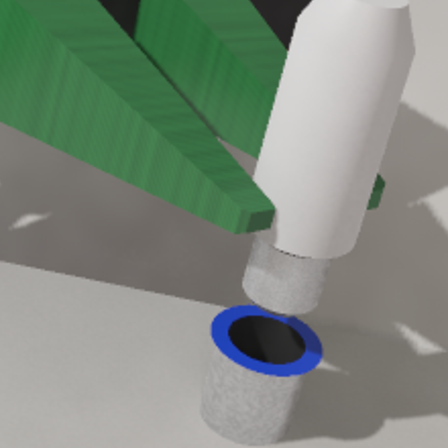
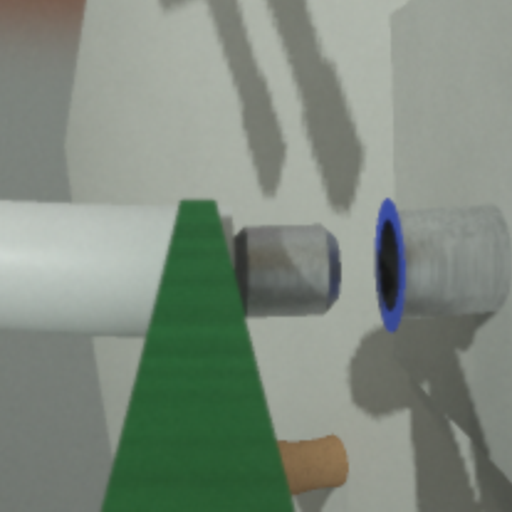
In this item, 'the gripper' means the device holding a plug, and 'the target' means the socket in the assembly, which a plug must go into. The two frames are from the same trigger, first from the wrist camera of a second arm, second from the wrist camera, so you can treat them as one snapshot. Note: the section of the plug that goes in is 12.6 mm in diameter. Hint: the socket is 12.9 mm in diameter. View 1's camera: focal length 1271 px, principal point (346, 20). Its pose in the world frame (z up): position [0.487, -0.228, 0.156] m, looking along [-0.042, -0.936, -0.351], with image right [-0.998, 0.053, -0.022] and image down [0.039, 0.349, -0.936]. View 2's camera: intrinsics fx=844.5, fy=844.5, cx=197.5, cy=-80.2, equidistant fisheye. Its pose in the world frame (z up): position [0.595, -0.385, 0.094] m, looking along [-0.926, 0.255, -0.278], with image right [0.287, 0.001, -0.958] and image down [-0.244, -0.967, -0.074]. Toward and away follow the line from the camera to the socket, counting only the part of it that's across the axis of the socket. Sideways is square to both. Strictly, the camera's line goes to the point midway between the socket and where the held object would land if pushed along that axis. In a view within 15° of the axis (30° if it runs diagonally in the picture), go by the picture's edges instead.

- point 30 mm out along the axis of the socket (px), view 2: (166, 270)
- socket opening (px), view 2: (389, 265)
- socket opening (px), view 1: (267, 339)
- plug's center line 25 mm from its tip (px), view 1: (318, 164)
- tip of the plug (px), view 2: (335, 269)
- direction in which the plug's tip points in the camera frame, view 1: [-0.27, 0.91, 0.32]
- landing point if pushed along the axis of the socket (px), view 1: (266, 338)
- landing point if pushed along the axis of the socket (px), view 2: (389, 266)
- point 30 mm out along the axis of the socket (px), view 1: (314, 178)
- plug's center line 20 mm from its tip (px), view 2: (186, 271)
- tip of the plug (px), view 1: (277, 300)
